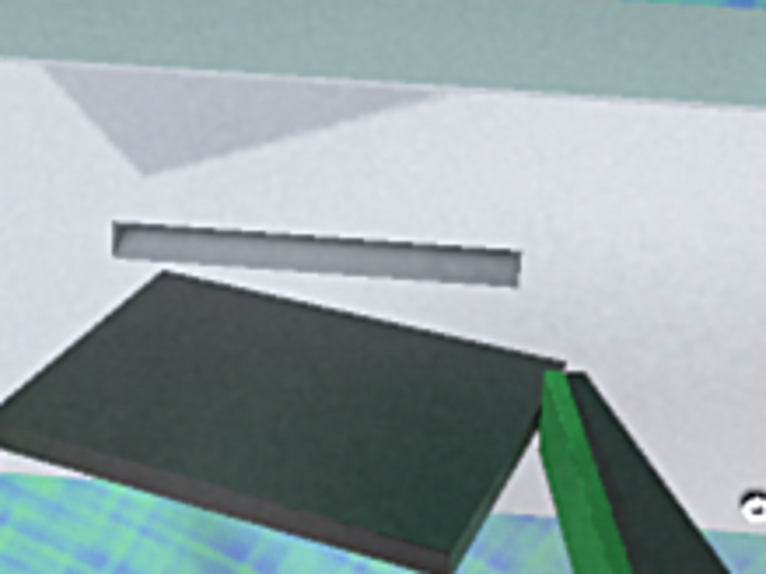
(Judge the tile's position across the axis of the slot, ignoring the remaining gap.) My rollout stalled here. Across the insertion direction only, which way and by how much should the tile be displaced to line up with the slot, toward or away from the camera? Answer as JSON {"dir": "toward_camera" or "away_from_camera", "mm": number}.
{"dir": "away_from_camera", "mm": 2.4}

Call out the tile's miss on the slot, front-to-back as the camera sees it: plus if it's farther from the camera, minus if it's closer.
-2.4 mm

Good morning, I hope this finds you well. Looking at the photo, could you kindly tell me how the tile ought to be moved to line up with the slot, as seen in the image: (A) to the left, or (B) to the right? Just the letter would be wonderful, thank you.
A

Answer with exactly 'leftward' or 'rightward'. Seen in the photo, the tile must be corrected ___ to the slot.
leftward

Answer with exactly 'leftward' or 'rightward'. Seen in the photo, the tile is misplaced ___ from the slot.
rightward

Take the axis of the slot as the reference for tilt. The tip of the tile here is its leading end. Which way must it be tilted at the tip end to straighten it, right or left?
left

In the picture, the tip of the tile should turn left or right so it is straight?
left
